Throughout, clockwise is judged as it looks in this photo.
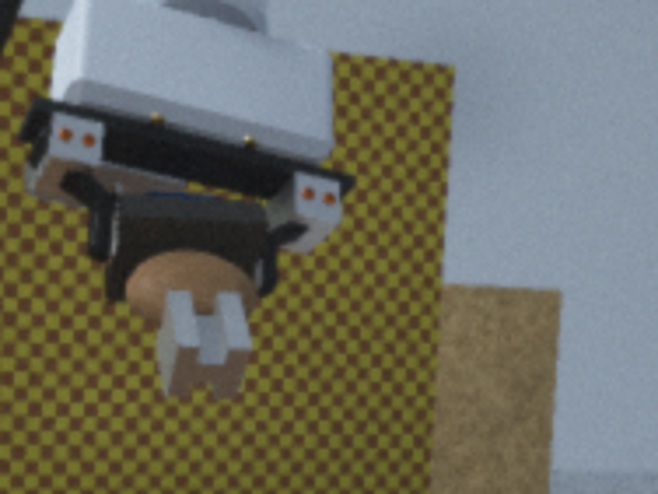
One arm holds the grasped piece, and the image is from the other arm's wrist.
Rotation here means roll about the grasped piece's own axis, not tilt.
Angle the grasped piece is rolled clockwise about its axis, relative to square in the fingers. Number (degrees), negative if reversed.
-11.3
